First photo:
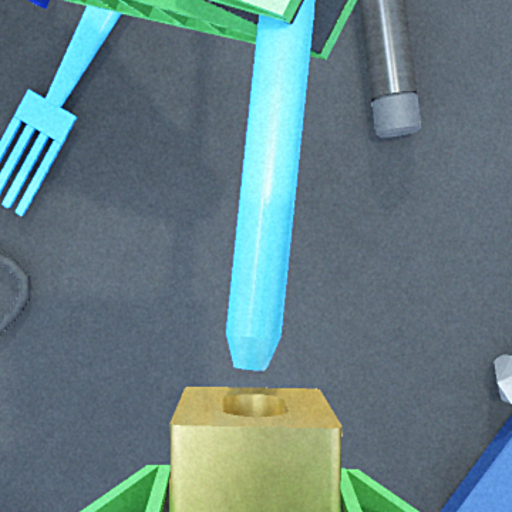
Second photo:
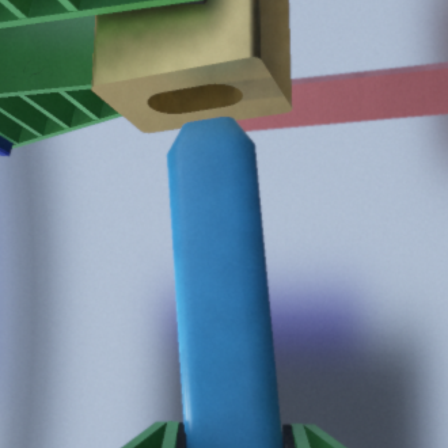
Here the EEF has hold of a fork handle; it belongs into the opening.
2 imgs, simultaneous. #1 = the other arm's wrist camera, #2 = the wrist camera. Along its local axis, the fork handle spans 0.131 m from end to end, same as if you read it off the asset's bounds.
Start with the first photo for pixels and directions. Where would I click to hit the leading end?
[250, 367]
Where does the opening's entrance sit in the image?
[253, 404]
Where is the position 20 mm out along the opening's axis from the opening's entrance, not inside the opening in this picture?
[256, 239]
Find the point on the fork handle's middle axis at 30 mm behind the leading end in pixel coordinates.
[275, 128]
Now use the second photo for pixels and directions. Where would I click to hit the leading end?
[208, 123]
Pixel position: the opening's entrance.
[194, 99]
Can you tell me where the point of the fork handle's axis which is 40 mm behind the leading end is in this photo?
[231, 413]
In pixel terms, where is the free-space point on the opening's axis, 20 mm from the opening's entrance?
[193, 233]
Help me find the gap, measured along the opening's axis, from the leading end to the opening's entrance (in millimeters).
4.2 mm
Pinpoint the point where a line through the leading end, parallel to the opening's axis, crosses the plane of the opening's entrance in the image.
[208, 96]
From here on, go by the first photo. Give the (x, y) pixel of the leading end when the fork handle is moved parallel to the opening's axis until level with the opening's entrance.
[250, 401]
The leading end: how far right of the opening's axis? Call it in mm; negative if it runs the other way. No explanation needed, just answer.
-0.4
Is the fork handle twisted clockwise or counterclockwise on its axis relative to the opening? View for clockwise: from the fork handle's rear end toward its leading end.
clockwise
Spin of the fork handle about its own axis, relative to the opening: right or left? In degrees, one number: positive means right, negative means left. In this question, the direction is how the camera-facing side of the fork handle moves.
-7.0
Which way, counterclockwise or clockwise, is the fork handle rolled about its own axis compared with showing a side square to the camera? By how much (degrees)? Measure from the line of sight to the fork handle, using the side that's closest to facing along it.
clockwise, 5.5 degrees
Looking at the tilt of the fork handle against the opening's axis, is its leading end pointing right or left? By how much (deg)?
left, 5.1 degrees
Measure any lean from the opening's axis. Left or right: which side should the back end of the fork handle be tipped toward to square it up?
Left
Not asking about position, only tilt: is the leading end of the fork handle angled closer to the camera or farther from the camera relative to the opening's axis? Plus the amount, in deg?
closer, 3.0 degrees
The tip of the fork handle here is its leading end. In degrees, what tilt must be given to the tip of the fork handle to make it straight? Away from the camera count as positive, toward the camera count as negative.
+3.0°
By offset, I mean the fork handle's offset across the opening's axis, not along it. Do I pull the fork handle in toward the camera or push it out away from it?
Pull it in toward the camera, 2.3 mm.
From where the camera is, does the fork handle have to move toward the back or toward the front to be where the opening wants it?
front
